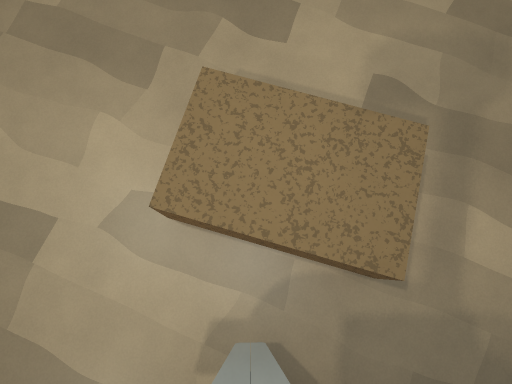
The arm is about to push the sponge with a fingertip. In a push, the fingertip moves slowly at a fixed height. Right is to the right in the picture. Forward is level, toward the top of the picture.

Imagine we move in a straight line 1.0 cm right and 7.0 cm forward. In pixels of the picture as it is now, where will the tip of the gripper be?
(272, 171)

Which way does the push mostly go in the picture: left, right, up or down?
up

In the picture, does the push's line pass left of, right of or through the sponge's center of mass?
Left of it

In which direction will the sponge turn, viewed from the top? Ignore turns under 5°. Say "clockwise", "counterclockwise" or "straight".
clockwise

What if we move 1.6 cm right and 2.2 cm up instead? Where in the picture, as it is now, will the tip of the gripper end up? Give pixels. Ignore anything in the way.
(301, 362)
